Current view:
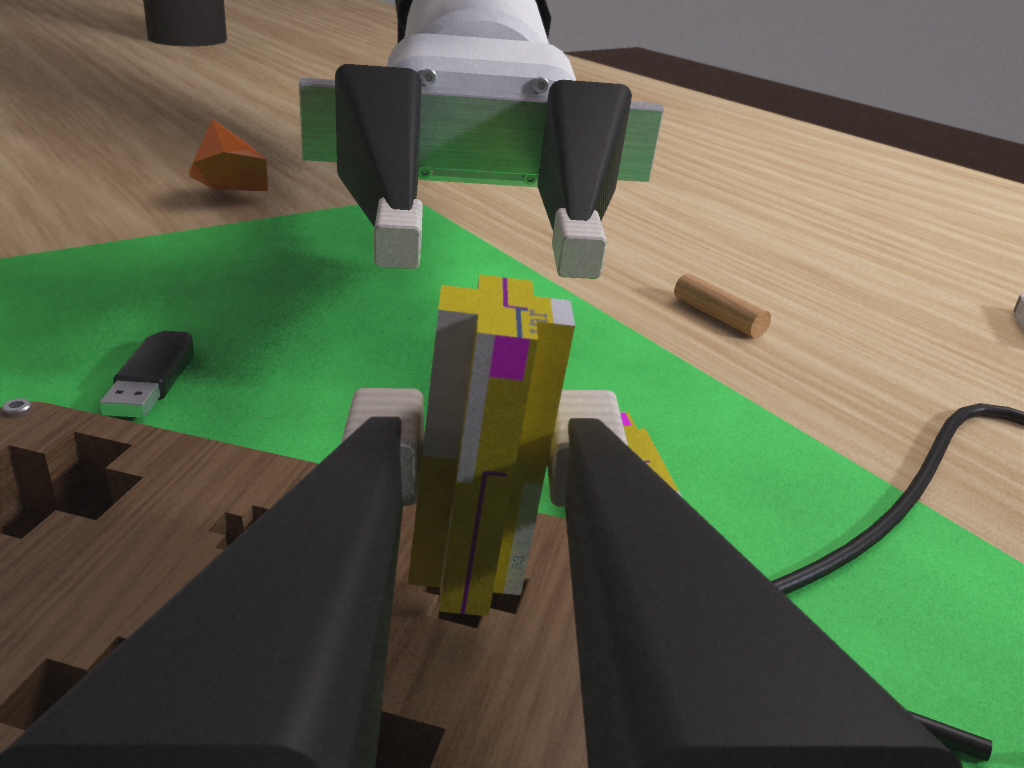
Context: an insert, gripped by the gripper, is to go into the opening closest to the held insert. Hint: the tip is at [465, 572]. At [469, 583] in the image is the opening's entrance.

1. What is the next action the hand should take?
Tilt the insert's tail end 4.5° to the left, pivoting on its tip. Turn it 16.4° clockwise, as seen from its tail end. Move the insert 1 mm to the right and 8 mm further from the camera. Then slide it straight in.
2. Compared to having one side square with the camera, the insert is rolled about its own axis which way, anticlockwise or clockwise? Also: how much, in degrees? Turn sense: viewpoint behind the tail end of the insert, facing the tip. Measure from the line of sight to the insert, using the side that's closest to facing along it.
anticlockwise, 4.7°
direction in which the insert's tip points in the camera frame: [-0.14, 0.85, 0.50]
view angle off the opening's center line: 47.0°
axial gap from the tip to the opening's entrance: 10 mm
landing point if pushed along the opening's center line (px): [462, 616]
